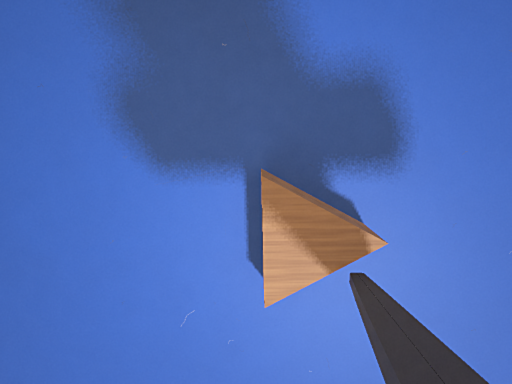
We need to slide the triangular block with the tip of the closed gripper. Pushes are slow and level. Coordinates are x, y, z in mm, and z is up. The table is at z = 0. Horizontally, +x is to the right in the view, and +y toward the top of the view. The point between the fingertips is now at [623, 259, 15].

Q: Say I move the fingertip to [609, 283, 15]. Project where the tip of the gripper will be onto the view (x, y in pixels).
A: [335, 237]

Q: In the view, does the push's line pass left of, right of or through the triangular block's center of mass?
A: Right of it

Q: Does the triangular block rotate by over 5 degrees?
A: Yes.
